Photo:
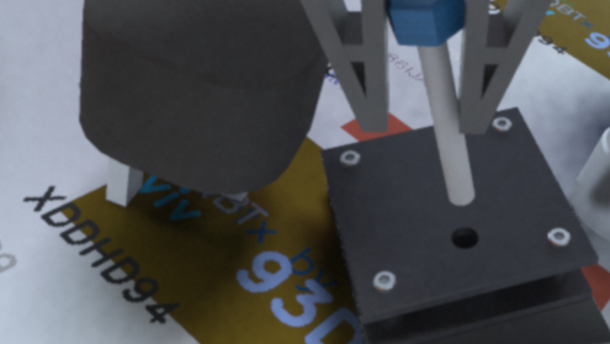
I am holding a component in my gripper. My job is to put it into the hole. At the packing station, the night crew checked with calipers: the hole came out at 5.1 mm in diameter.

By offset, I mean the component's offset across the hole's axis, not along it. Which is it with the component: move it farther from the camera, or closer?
Move it farther from the camera, 2.5 mm.

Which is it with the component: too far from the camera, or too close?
Too close to the camera, 2.5 mm.

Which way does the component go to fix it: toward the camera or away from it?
Away from the camera, 2.5 mm.

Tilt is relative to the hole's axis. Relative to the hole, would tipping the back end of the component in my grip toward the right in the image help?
Yes

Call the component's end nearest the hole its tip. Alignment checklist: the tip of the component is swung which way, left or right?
right

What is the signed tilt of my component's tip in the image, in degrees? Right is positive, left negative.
7°
